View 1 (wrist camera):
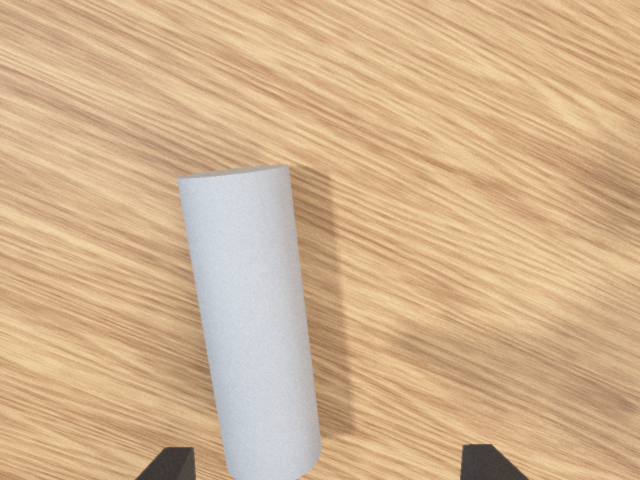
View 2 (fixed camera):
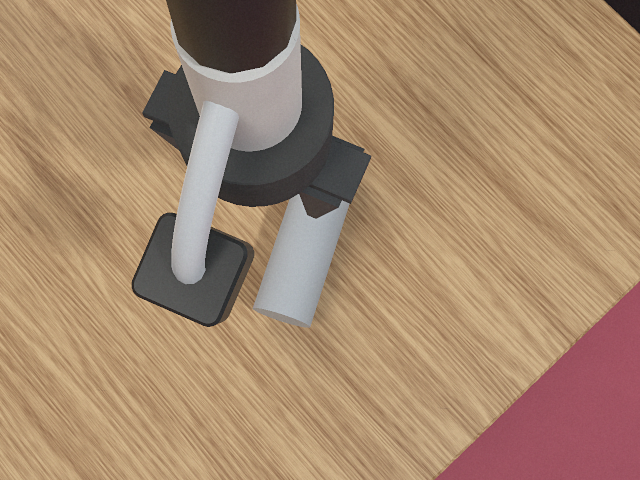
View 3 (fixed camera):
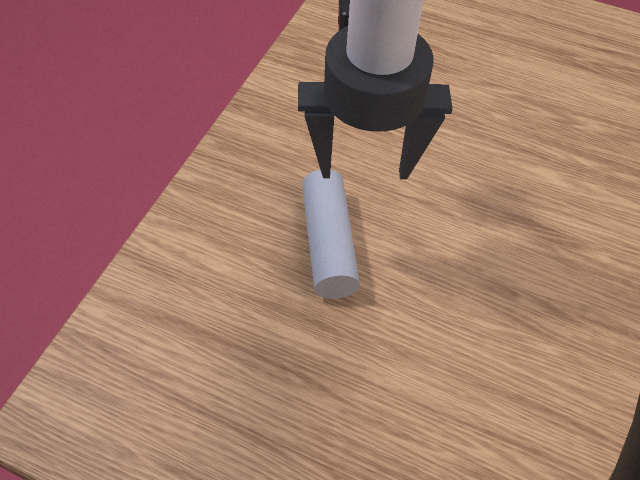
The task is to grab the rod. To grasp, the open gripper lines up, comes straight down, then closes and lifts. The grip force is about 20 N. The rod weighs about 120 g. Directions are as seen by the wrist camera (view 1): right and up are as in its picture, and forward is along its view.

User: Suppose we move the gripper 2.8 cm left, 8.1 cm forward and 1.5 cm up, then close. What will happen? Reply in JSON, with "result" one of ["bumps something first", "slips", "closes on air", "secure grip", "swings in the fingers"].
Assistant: {"result": "secure grip"}

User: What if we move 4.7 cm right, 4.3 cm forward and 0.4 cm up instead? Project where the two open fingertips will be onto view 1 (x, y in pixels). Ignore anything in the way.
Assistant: (388, 383) and (571, 382)
